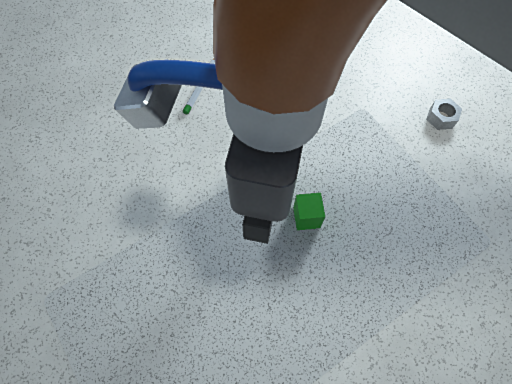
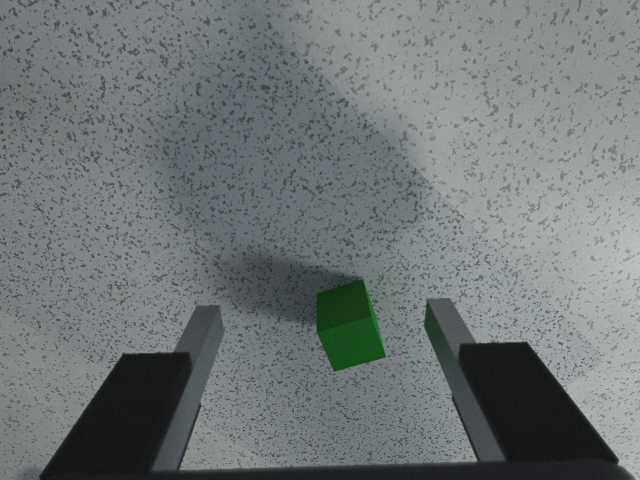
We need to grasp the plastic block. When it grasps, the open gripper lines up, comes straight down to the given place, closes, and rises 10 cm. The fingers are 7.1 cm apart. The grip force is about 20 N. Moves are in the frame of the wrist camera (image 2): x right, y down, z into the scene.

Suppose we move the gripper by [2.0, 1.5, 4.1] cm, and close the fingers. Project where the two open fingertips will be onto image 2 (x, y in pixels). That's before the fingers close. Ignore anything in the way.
[288, 331] and [442, 327]

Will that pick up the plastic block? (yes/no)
no
